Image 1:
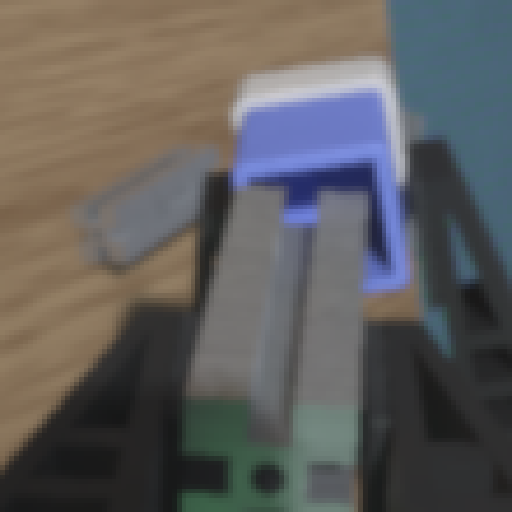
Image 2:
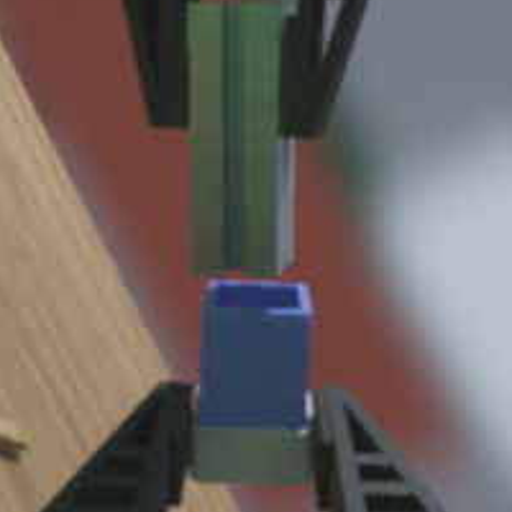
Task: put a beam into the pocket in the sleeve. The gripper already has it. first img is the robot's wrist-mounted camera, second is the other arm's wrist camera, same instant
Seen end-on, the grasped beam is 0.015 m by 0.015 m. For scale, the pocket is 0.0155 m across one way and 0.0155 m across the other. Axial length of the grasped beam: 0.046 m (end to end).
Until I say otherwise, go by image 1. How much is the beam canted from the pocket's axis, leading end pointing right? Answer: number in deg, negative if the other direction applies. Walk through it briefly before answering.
Leading end at (299, 249)
30 mm back along its center line: (280, 384)
If it were straight, that would be at (291, 379)
The difference has a component of 10.5 px left
At about 10.34 px/mm, that's 10.5 / 10.34 = 1.0 mm
Its rear end leans asin(1.0 / 30) = 2° that way, so its leading end points right
Answer: 2
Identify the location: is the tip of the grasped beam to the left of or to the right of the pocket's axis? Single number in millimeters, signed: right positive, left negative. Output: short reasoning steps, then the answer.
Leading end at (299, 249), pocket at (321, 228)
Gap along the axis ≈ 5.4 mm
Pushed straight in, it lands at (300, 230)
Its miss has a component of 20.5 px left
Scale that way ≈ 8.32 px/mm
Offset = 20.5 / 8.32 = 2.5 mm
Answer: -2.5
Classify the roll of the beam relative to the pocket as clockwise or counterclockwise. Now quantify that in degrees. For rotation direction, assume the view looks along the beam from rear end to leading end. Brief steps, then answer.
Across its leading end, its midline runs from (235, 245) to (363, 253)
Matched to the pocket, that would run from (236, 257) to (362, 240)
So it's rolled about 12° clockwise
Answer: 12° clockwise
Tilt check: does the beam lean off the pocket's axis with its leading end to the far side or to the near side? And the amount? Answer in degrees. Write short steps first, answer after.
If it were straight, the beam would be seen about 25° from end-on
It's seen about 26° from end-on
Its rear end leans 26 - 25 = 1° to the far side, so its leading end points to the near side
Answer: 1° to the near side
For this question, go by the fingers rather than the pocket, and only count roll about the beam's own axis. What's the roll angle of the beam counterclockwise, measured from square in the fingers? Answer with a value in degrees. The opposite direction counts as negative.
0
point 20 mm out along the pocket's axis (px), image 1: (319, 304)
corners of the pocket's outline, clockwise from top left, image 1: (246, 178), (374, 158), (394, 277), (268, 296)
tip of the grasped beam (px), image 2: (244, 266)
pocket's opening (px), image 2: (257, 296)
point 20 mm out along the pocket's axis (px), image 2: (261, 186)
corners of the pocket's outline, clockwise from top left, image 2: (216, 283), (298, 286), (302, 310), (211, 307)
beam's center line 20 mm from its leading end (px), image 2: (244, 155)
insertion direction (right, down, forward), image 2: [-0.04, 0.99, 0.17]
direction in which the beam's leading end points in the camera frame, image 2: [-0.01, 0.98, 0.18]
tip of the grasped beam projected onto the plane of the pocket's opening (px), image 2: (243, 295)
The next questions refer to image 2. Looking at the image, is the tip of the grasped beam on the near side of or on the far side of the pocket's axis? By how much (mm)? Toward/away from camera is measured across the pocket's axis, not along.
0.2 mm to the far side
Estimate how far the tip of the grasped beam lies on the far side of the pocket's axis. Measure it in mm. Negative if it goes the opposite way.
0.2
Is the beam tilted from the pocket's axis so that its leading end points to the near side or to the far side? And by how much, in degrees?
1° to the far side
